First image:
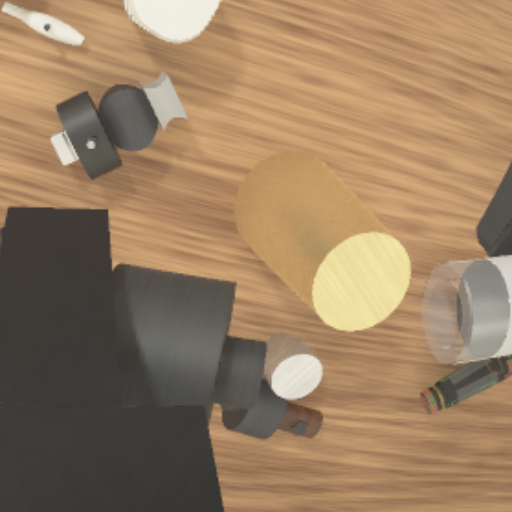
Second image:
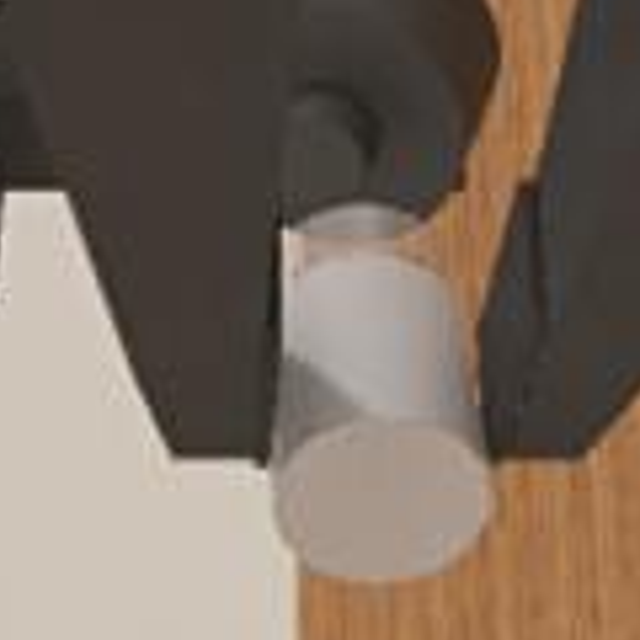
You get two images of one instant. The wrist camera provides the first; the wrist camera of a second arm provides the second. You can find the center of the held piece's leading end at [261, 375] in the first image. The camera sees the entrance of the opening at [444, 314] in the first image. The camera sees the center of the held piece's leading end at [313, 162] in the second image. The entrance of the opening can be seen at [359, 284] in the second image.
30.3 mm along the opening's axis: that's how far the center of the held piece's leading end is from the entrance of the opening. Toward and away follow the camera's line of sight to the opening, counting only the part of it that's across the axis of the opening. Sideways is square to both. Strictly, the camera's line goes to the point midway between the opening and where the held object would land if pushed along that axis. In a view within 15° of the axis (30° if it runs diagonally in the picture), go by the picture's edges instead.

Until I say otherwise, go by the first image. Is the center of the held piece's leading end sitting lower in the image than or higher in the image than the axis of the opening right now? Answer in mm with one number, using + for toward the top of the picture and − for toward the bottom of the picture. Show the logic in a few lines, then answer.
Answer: Tip at [261, 375], opening at [444, 314]
Gap along the axis ≈ 30.3 mm
Pushed straight in, it lands at [436, 358]
Its miss has a component of 42.9 px toward the bottom of the picture
Scale that way ≈ 6.04 px/mm
Offset = 42.9 / 6.04 = 7.1 mm
Answer: -7.1
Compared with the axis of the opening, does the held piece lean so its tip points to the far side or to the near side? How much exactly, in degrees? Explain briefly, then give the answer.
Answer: If it were straight, the held piece would be seen about 75° from end-on
It's seen about 88° from end-on
Its rear end leans 88 - 75 = 13° to the far side, so its tip points to the near side
Answer: near side, 13°
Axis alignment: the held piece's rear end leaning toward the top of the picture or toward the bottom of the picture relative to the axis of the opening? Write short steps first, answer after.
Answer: Tip at [261, 375]
20 mm back along its center line: [133, 353]
If it were straight, that would be at [129, 379]
The difference has a component of 25.7 px toward the top of the picture
At about 6.39 px/mm, that's 25.7 / 6.39 = 4.0 mm
Its rear end leans asin(4.0 / 20) = 12° that way, so its tip points toward the bottom of the picture
Answer: up
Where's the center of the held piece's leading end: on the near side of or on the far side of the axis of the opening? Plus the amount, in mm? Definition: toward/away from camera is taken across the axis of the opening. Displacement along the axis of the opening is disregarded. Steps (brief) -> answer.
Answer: The first image: tip at [261, 375], opening at [444, 314]
The second image: tip at [313, 162], opening at [359, 284]
Let g be the gap along the axis, d the offset away from the first image's camera, and s the offset downward in the first image
s ≈ 7.1 mm
In the first image it looks 27.9 mm out along the axis: 0.86 g + 0.5 d - 0.02 s = 27.9
In the second image it looks 12.3 mm out along the axis: 0.6 g - 0.61 d - 0.52 s = 12.3
Solving: g = 30.4 mm, d = 3.7 mm
Answer: far side, 3.7 mm
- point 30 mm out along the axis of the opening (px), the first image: [268, 329]
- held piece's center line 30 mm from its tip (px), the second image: [385, 19]
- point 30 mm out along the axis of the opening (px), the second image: [338, 98]
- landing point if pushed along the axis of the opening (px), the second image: [330, 354]
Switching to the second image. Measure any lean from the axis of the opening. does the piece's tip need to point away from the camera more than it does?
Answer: yes
